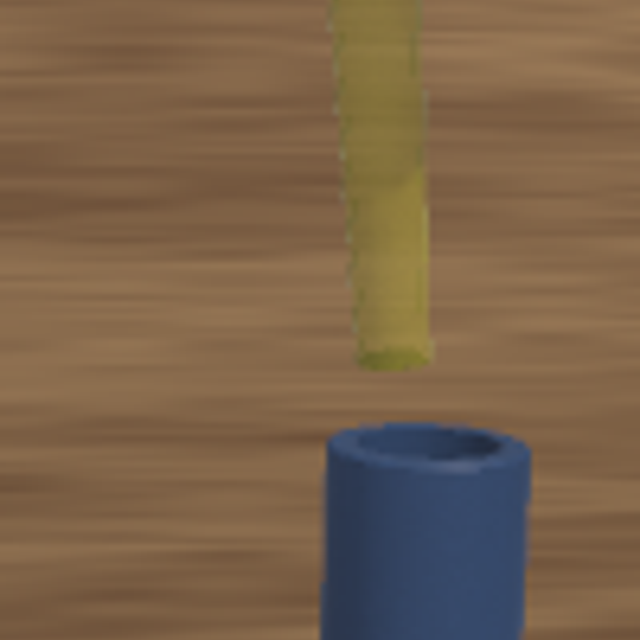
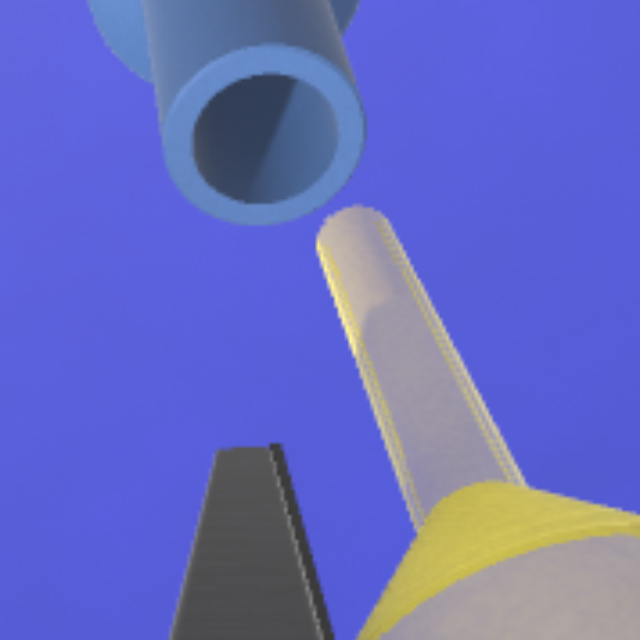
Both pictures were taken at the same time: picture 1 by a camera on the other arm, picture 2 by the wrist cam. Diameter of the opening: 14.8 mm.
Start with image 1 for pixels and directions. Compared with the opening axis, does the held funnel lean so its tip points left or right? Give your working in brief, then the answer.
Tip at (393, 362)
30 mm back along its center line: (379, 73)
If it were straight, that would be at (402, 72)
The difference has a component of 23.1 px left
At about 9.95 px/mm, that's 23.1 / 9.95 = 2.3 mm
Its back end leans asin(2.3 / 30) = 4° that way, so its tip points right
=> right
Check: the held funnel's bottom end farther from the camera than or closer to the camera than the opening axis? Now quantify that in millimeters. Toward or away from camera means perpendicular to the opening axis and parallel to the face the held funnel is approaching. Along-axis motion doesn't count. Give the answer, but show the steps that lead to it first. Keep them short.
Image 1: tip at (393, 362), opening at (428, 443)
Image 2: tip at (354, 239), opening at (265, 140)
Let g be the gap along the axis, d the offset away from image 1's camera, and s the offset to the right in image 1
s ≈ -3.9 mm
In image 1 it looks 8.2 mm out along the axis: 0.98 g + 0.21 d = 8.2
In image 2 it looks 11.7 mm out along the axis: 0.51 g + 0.83 d + 0.2 s = 11.7
Solving: g = 5.9 mm, d = 11.4 mm
=> farther, 11.4 mm
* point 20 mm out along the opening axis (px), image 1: (435, 244)
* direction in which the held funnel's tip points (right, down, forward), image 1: [0.06, 0.93, 0.36]
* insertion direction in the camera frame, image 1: [-0.02, 0.94, 0.33]
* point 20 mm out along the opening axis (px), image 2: (291, 251)
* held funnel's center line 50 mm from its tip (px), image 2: (492, 557)
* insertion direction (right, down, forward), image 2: [-0.08, -0.66, 0.75]
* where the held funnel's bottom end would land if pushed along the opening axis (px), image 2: (345, 208)
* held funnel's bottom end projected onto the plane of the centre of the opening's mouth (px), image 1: (391, 419)
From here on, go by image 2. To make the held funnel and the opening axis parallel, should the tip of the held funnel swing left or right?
right
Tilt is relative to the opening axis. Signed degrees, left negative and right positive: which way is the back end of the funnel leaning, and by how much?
+4°
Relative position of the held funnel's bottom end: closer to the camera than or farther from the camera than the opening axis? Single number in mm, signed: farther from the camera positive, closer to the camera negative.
+10.3
